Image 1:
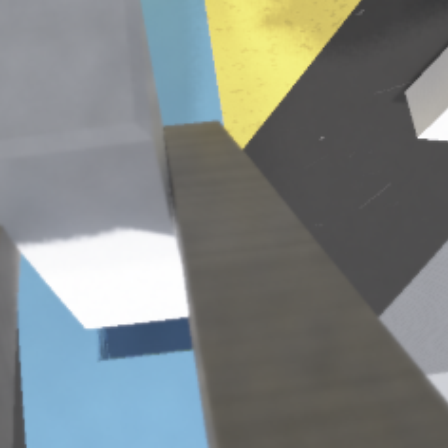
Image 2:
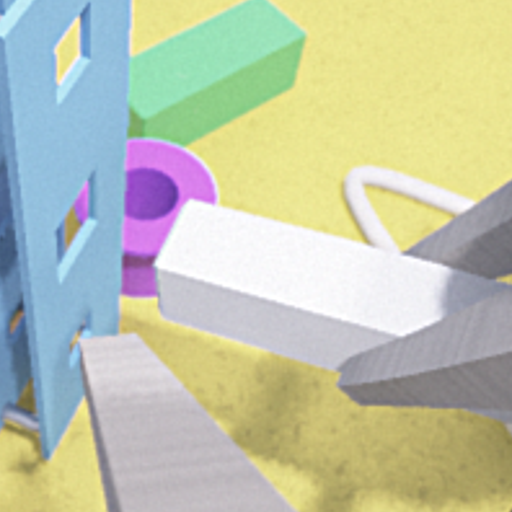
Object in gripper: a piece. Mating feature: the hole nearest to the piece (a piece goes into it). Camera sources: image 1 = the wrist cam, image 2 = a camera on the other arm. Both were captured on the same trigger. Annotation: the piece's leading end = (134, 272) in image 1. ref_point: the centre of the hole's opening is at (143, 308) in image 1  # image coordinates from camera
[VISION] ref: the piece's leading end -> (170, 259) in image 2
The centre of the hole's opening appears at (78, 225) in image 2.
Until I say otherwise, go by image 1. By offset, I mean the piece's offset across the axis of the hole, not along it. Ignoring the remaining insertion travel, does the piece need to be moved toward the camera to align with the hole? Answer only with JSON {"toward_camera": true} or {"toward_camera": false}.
{"toward_camera": false}
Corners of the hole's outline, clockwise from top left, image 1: (92, 269), (184, 258), (196, 347), (100, 358)
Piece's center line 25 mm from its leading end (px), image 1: (114, 227)
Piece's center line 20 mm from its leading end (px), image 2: (270, 287)
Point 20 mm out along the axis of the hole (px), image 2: (171, 261)
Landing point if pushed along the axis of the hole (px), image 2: (77, 223)
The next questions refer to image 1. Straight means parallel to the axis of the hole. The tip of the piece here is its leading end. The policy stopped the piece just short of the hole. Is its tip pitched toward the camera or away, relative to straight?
Its tip is pitched away from the camera.
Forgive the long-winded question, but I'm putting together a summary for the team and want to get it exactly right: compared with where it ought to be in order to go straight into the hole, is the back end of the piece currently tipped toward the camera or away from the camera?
Toward
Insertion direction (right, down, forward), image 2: [-0.91, -0.37, 0.19]
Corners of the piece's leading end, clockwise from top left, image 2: (182, 207), (184, 254), (158, 309), (154, 264)
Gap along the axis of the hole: 19.6 mm
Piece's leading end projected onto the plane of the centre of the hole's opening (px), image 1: (144, 312)
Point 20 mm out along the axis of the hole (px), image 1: (133, 267)
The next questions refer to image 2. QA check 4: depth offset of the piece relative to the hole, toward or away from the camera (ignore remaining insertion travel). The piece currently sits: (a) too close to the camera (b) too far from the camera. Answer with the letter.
a
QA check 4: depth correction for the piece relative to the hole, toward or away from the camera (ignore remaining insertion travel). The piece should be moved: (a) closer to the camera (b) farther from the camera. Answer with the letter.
b
